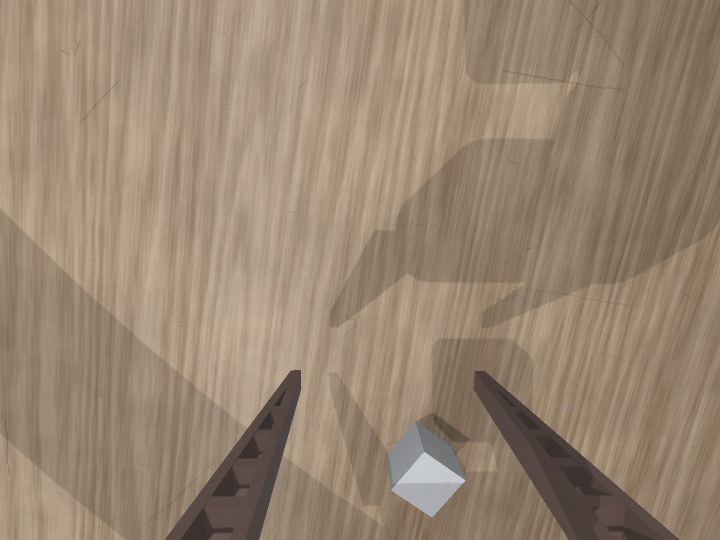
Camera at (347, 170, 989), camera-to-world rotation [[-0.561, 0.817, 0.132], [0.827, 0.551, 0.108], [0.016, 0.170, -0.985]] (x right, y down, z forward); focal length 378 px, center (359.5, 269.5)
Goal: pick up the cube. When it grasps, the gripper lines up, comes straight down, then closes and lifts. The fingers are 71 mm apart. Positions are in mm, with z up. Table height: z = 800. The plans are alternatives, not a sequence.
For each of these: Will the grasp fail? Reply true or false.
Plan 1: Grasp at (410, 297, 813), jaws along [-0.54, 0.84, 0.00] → true
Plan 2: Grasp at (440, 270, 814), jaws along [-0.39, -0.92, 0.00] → false
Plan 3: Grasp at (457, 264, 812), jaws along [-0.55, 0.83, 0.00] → true
